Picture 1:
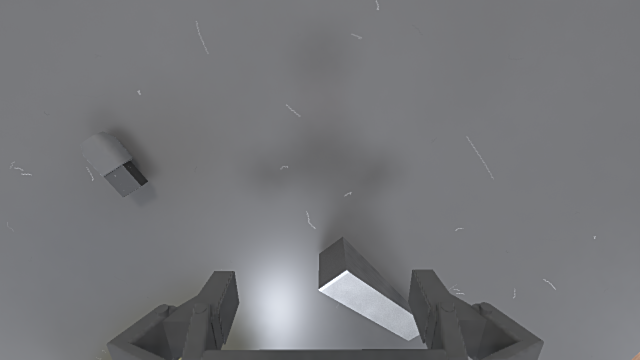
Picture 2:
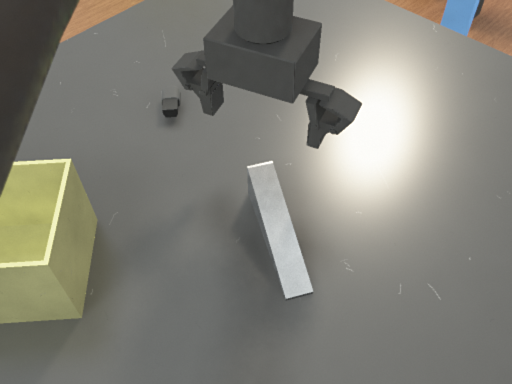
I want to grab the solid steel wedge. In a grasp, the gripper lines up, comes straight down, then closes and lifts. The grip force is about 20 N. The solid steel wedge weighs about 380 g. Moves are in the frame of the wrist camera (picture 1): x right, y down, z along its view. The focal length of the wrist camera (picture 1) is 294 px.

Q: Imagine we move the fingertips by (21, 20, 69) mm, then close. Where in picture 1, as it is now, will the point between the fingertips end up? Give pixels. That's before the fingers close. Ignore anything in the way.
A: (351, 279)

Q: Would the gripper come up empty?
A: No.

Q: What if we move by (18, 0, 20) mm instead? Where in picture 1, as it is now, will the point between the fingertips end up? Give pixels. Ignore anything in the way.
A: (355, 273)

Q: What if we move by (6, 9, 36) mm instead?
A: (332, 280)
